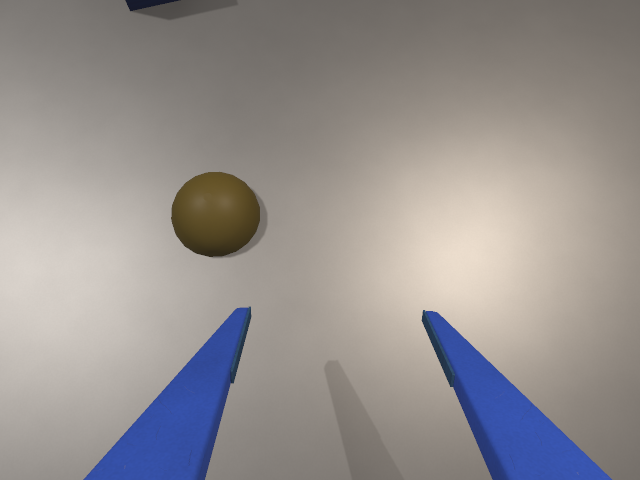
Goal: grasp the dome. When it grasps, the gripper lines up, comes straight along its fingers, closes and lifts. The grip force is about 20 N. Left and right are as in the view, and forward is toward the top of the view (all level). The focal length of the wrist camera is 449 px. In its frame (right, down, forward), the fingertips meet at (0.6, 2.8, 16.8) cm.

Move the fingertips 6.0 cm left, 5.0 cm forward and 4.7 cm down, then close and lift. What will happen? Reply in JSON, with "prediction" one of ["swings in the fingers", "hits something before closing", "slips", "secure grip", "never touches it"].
{"prediction": "slips"}

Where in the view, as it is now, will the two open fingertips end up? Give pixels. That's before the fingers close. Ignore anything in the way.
(149, 230) and (275, 233)

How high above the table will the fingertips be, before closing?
0.8 cm

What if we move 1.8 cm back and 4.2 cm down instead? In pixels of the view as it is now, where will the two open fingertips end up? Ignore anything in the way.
(260, 369) and (402, 372)

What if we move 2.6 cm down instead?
(258, 323) and (407, 326)

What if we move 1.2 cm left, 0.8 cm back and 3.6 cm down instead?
(232, 346) and (377, 348)

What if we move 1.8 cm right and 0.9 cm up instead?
(299, 307) and (478, 311)
